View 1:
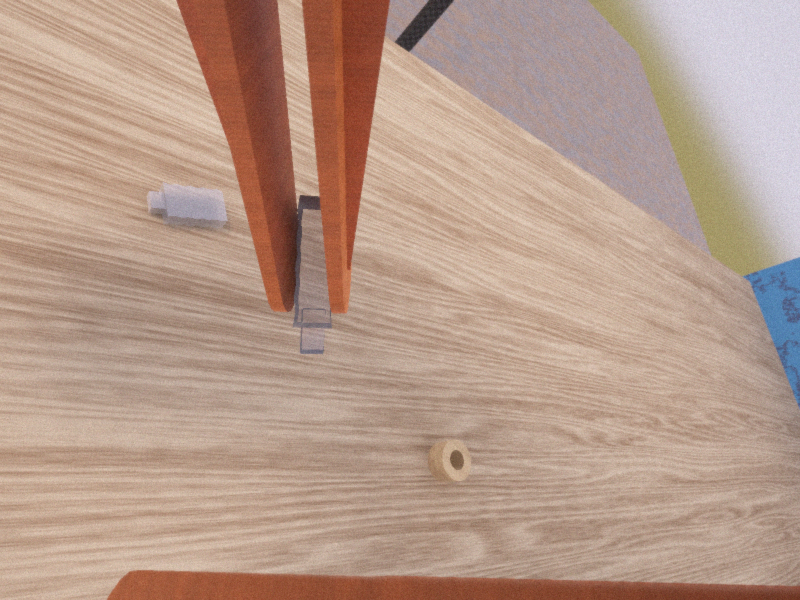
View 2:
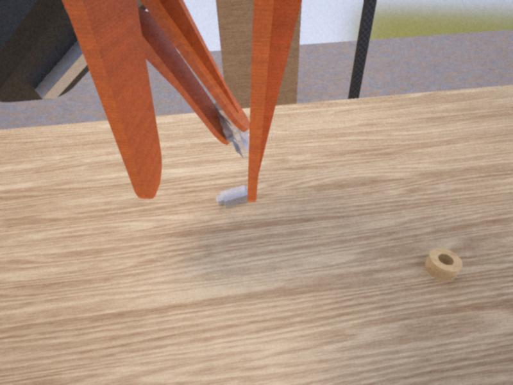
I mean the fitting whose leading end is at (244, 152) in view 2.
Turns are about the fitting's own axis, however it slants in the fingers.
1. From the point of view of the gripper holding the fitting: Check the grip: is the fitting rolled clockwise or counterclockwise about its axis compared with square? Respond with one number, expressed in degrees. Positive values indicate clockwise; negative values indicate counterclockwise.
-7
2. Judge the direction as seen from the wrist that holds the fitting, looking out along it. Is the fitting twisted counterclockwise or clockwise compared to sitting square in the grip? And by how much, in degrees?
counterclockwise, 7°
